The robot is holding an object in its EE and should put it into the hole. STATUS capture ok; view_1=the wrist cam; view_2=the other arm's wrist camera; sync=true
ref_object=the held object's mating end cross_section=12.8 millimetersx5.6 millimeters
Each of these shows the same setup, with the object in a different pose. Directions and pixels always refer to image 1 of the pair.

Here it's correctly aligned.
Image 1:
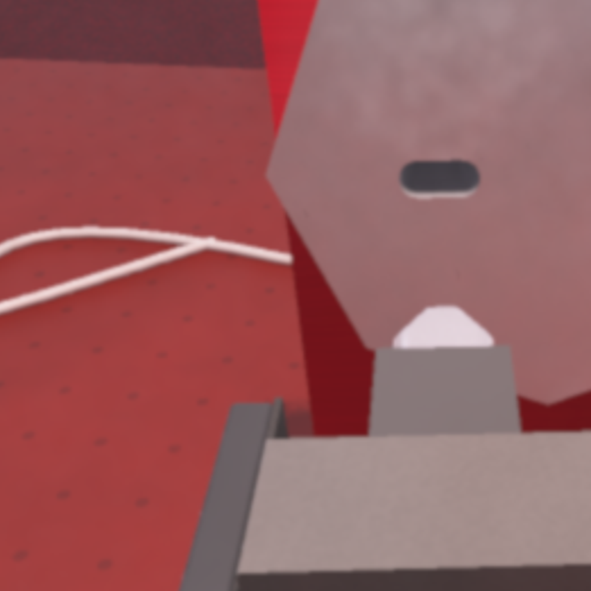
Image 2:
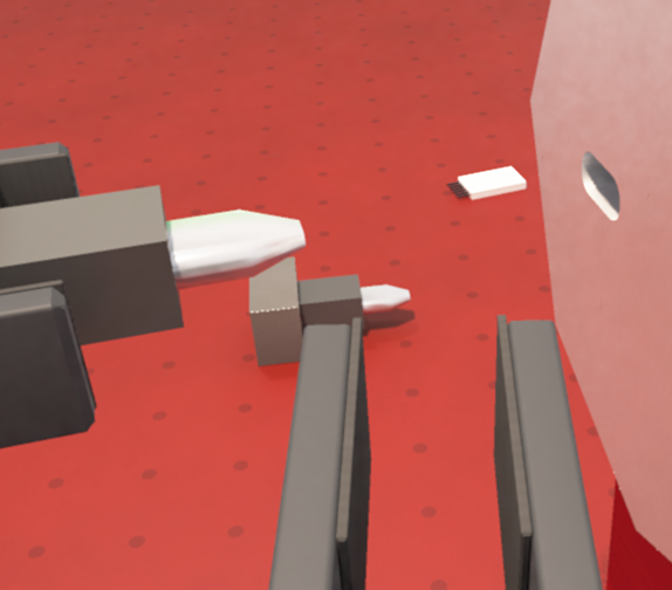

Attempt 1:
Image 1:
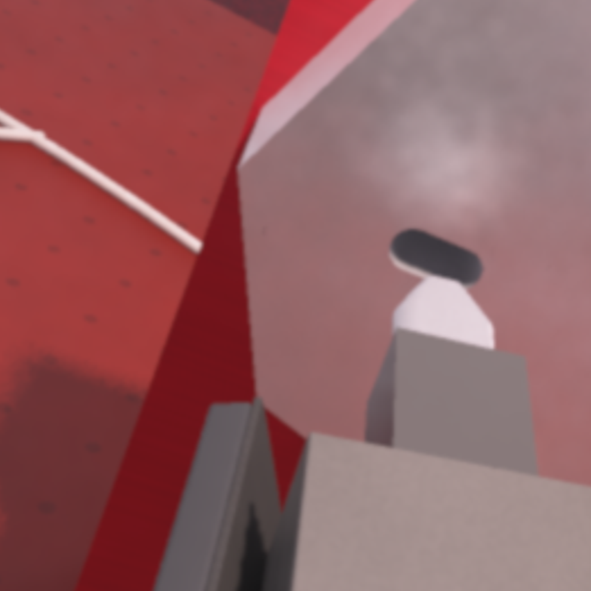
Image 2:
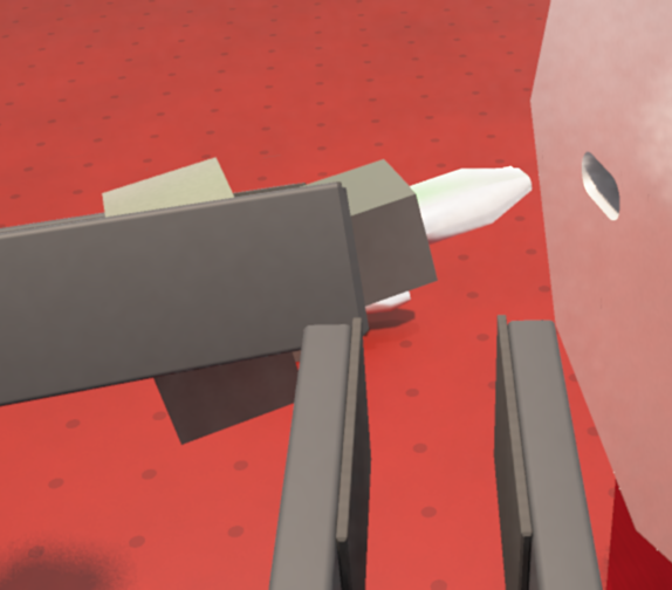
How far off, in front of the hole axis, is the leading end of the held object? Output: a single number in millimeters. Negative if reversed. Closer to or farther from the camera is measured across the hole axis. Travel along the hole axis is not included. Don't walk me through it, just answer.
+3
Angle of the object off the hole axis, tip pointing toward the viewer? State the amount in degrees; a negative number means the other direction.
+10
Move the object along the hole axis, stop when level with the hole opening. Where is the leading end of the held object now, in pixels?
(441,243)
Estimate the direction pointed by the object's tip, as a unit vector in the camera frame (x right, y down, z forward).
[-0.03, -0.71, 0.70]
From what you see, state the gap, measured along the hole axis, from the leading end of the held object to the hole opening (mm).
12

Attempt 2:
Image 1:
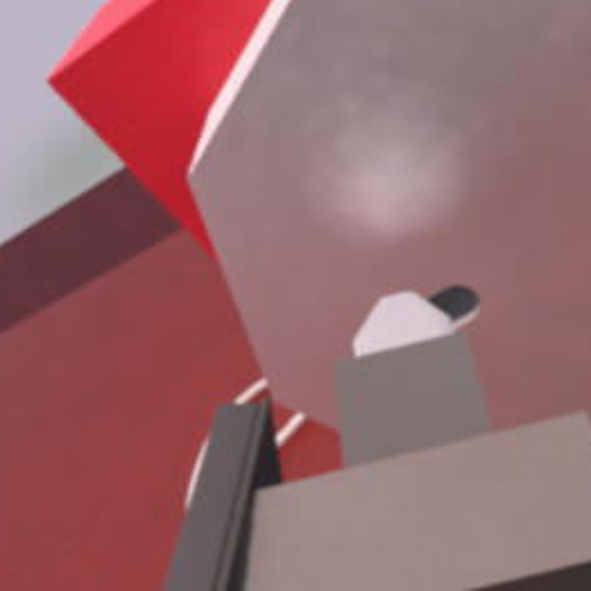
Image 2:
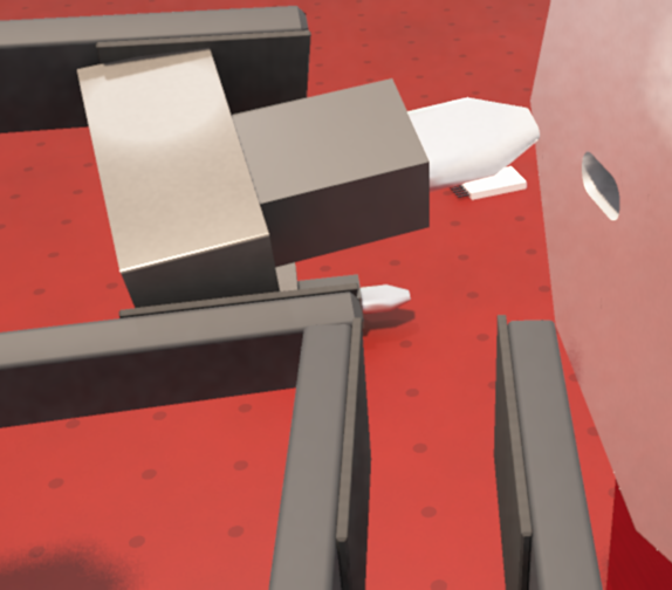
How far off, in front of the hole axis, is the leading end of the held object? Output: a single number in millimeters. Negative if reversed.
+10
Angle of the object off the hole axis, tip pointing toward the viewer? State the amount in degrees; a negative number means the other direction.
+3
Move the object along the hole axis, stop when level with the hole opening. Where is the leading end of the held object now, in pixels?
(396,258)
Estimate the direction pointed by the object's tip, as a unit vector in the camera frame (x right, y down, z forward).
[-0.16, -0.64, 0.75]
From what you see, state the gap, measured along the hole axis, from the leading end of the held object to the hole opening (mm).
11

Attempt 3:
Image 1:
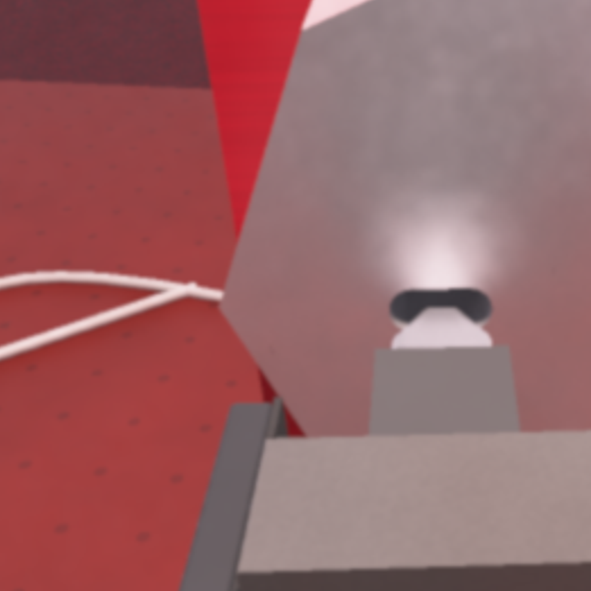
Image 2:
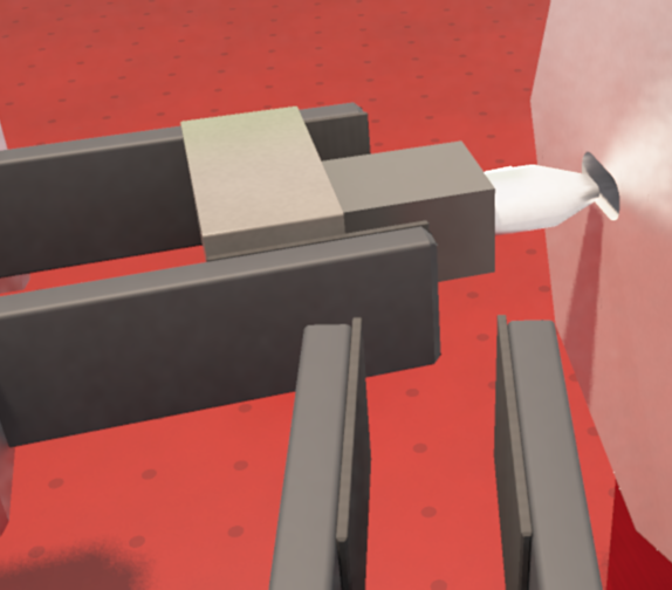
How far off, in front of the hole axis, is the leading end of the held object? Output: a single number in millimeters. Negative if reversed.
0
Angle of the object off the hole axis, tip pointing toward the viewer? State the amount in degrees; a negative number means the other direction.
0
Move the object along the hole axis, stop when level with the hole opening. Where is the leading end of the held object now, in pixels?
(441,310)
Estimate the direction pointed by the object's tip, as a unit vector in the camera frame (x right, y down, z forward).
[-0.04, -0.58, 0.81]
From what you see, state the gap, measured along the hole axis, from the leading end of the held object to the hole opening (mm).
1

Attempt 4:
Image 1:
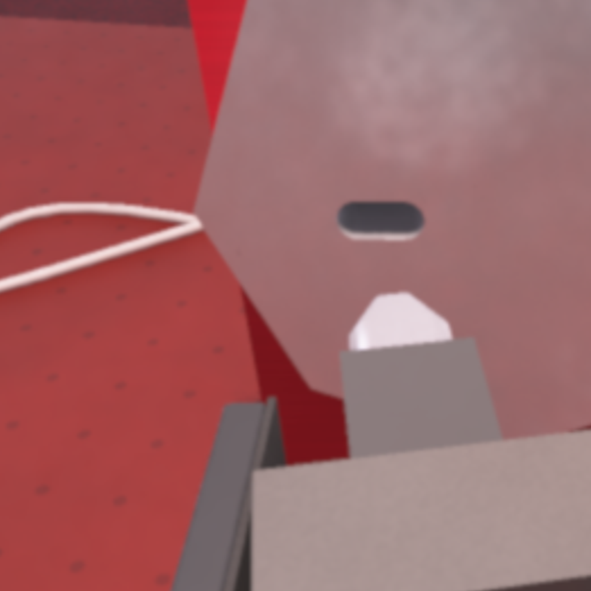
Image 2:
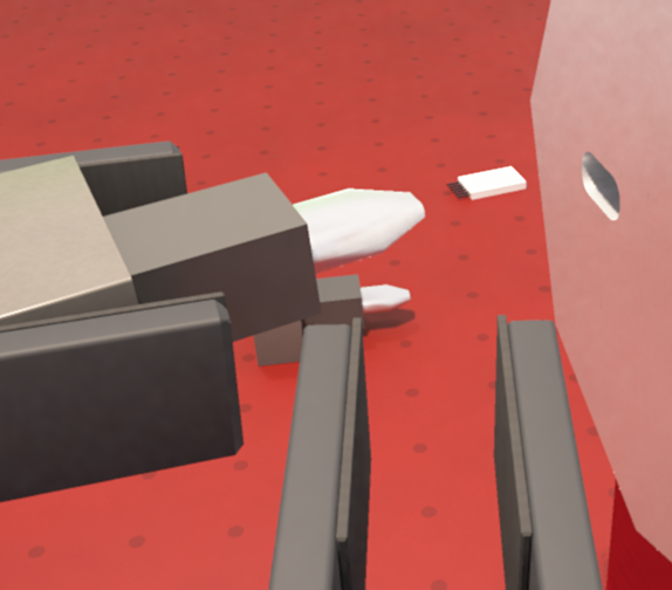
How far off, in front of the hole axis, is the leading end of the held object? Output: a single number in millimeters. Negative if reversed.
+5
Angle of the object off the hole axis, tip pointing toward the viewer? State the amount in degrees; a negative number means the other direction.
0
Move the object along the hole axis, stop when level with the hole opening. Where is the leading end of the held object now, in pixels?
(407,198)
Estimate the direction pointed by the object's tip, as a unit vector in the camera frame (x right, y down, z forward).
[-0.17, -0.64, 0.75]
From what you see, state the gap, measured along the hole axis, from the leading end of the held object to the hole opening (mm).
29
